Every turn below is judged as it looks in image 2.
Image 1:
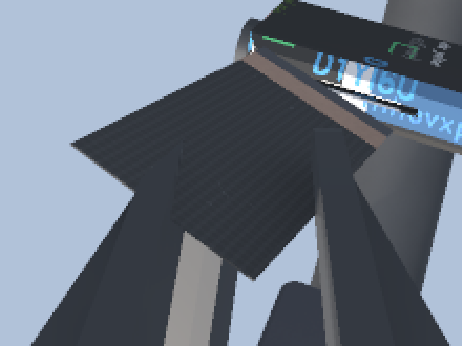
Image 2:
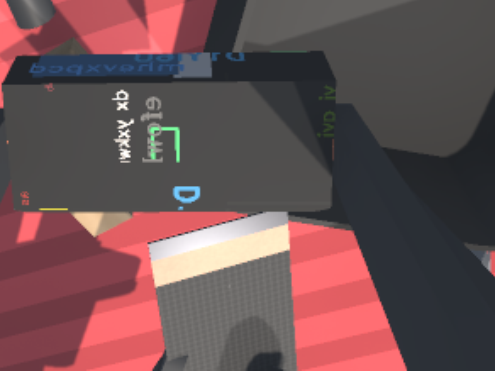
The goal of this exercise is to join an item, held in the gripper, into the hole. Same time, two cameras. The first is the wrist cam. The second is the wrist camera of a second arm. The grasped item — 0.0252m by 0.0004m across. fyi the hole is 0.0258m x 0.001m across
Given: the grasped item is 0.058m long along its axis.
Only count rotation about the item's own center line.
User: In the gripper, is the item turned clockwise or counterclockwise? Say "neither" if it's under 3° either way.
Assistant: counterclockwise
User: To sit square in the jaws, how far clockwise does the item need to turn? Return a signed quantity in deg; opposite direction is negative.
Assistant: 29
